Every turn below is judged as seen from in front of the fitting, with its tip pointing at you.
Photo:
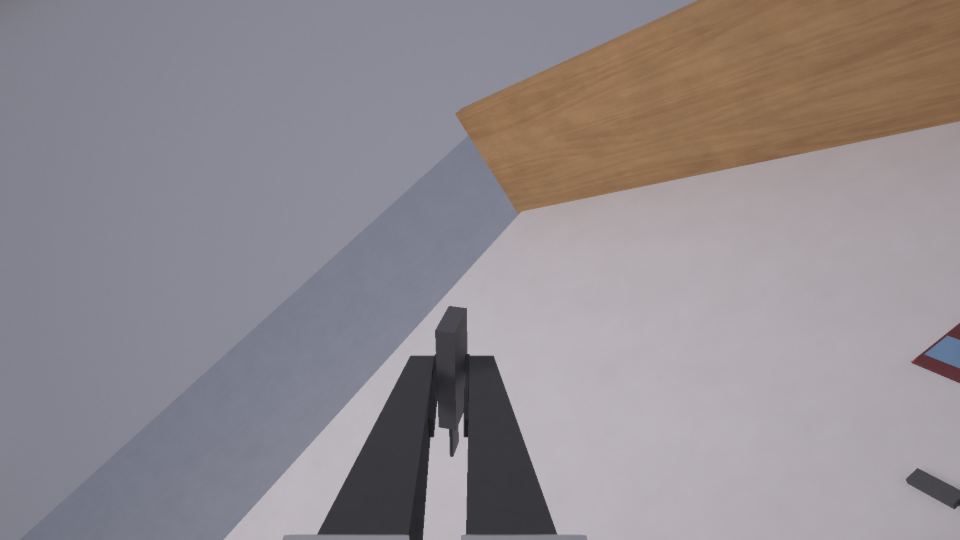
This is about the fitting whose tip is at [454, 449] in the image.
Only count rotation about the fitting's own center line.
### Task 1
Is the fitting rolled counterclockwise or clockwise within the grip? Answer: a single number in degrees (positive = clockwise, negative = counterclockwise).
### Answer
-14
